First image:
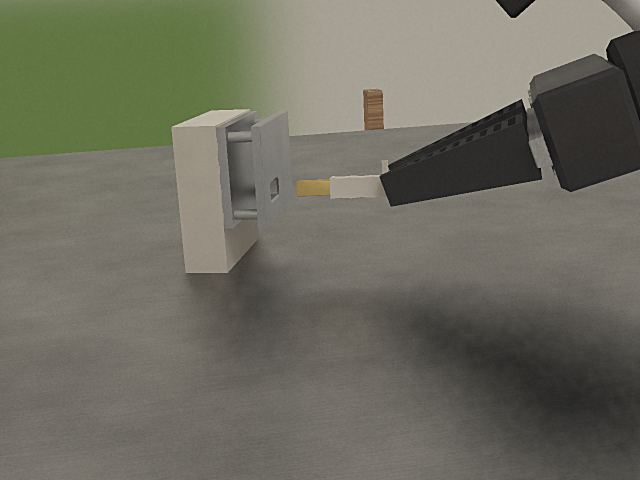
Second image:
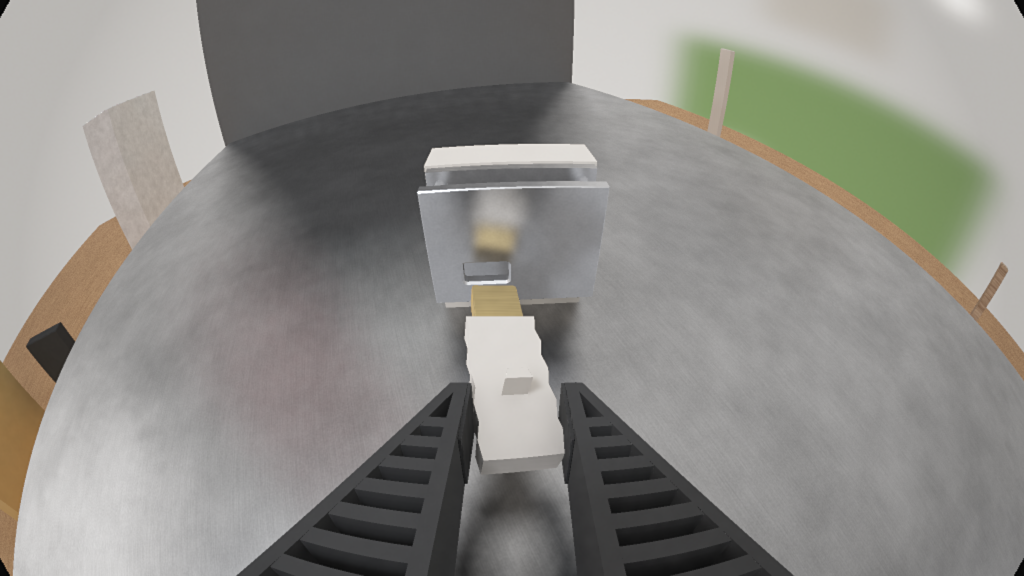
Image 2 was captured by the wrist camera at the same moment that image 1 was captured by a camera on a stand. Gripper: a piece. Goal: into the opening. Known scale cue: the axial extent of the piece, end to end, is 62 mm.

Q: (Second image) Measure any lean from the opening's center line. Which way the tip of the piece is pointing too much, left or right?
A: It points too much to the left.
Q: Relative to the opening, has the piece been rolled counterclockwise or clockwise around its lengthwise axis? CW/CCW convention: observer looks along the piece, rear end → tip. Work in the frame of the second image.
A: clockwise
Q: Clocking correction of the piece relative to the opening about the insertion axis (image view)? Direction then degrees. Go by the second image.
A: CCW 9 deg
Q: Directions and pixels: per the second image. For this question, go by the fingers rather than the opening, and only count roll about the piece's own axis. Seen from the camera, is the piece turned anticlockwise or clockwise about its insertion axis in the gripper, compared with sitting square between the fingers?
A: Clockwise
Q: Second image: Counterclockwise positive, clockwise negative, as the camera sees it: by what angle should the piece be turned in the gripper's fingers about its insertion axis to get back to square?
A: 9°
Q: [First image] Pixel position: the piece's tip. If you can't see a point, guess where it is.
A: (297, 188)
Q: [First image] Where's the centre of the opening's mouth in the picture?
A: (274, 189)
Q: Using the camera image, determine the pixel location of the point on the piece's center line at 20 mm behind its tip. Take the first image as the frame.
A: (338, 187)
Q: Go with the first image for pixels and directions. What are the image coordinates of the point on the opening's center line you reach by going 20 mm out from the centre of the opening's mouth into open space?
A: (314, 188)
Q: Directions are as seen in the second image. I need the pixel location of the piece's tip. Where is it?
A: (493, 293)
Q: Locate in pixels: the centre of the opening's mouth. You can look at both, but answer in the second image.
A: (486, 273)
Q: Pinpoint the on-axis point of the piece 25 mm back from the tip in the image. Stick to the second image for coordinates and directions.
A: (502, 348)
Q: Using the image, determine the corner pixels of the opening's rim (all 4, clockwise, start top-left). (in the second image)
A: (462, 264), (508, 262), (509, 281), (464, 283)
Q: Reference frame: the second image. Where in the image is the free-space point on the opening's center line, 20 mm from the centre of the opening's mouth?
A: (485, 310)
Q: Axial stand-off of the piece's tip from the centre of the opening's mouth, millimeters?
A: 11.2 mm
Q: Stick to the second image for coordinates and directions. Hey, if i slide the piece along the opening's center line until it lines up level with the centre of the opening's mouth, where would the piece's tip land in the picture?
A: (492, 273)
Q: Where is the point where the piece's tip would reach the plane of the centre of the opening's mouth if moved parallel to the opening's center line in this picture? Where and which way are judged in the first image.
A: (275, 188)
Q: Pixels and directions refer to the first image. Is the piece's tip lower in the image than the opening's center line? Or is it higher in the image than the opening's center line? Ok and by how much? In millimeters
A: 0.4 mm higher
